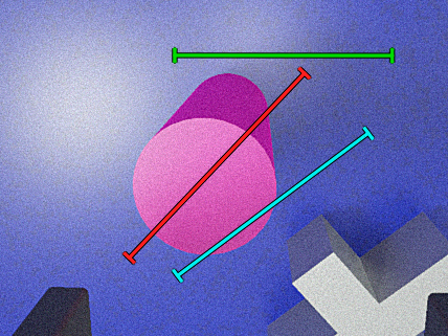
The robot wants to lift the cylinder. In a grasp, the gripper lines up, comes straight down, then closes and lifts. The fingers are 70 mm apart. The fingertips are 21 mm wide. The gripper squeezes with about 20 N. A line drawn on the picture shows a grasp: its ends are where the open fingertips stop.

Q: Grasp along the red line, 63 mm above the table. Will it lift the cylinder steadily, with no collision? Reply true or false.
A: true
